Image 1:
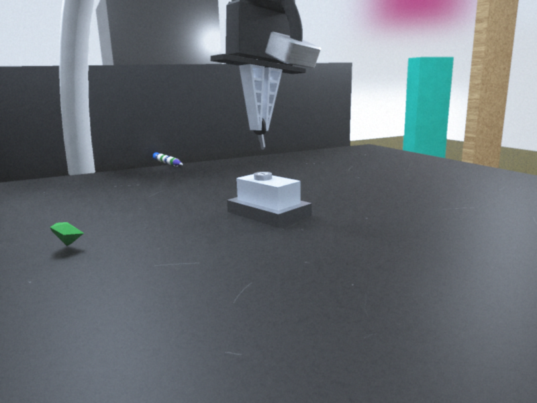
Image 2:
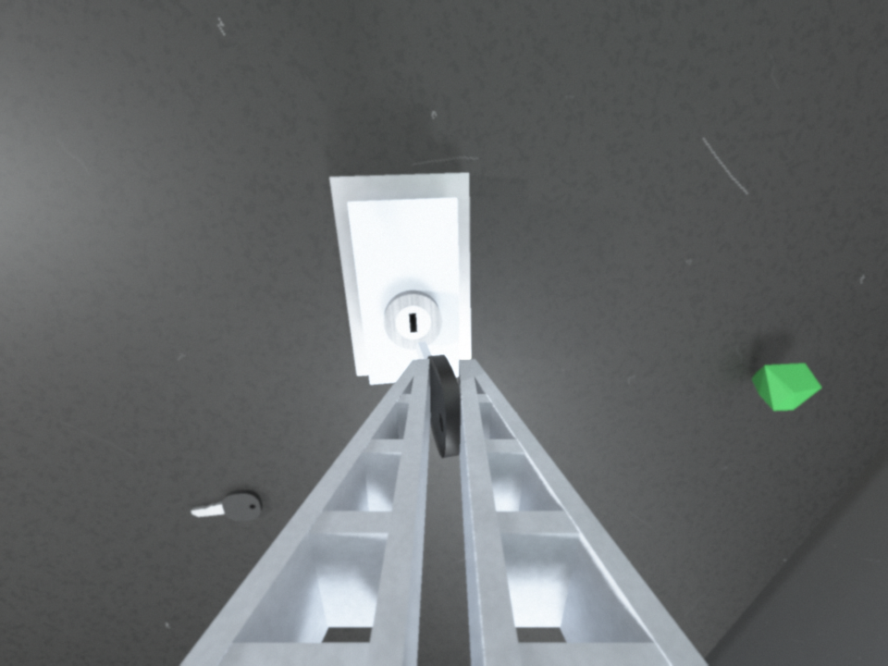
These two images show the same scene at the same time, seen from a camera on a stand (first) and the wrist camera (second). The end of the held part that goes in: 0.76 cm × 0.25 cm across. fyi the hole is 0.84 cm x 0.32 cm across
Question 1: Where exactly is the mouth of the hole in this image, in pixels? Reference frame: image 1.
(262, 173)
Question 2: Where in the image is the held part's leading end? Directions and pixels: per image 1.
(262, 149)
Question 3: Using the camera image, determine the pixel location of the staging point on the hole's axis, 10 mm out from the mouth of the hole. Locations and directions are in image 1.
(262, 165)
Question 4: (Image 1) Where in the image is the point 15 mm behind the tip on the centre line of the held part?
(260, 137)
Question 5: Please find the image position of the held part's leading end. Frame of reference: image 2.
(420, 348)
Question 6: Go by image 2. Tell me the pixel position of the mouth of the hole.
(413, 322)
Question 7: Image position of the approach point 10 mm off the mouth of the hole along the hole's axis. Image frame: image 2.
(414, 331)
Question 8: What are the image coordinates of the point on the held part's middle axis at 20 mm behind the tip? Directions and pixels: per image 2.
(433, 383)
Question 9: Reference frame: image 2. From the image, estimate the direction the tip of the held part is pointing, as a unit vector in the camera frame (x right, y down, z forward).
[-0.23, -0.40, 0.88]
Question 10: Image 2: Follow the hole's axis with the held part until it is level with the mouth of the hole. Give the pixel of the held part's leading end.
(415, 316)
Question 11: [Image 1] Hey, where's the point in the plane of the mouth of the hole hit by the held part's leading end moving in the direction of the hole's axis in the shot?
(263, 174)
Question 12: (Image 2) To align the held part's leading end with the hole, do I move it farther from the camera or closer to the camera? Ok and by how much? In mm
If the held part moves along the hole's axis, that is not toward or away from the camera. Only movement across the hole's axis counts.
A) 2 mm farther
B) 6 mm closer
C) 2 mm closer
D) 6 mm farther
A
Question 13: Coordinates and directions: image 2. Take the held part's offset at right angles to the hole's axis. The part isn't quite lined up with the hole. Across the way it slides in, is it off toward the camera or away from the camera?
toward
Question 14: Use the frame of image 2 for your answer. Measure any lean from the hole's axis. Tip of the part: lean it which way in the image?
Right
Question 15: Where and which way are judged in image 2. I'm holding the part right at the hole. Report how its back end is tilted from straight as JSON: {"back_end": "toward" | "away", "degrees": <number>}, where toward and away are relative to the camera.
{"back_end": "away", "degrees": 4}
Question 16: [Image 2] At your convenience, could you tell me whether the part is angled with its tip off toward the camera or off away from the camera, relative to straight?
Toward
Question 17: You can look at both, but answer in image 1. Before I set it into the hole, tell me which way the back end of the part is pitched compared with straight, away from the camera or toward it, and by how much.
Toward the camera by 2°
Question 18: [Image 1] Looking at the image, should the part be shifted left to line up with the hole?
Yes
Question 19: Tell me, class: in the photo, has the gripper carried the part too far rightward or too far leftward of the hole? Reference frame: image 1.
It has carried it too far rightward.
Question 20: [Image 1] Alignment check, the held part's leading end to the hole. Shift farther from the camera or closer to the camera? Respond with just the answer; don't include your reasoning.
farther
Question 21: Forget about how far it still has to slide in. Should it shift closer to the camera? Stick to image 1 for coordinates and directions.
No
